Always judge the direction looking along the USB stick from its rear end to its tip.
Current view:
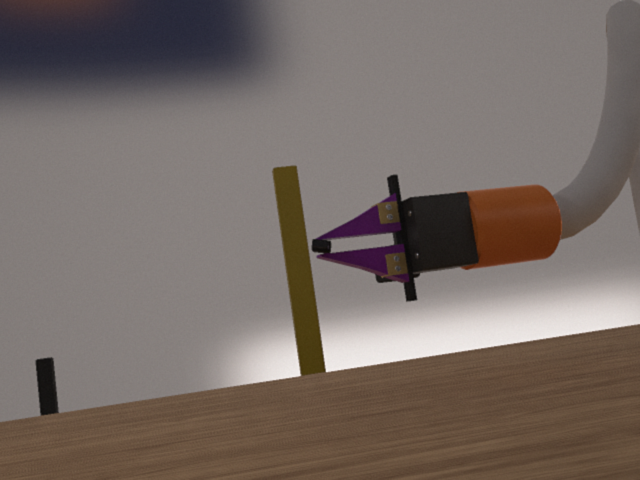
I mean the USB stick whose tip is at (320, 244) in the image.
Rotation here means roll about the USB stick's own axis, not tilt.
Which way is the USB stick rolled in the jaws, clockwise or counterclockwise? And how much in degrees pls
Counterclockwise, 15.0 deg
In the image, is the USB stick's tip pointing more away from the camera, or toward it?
Toward
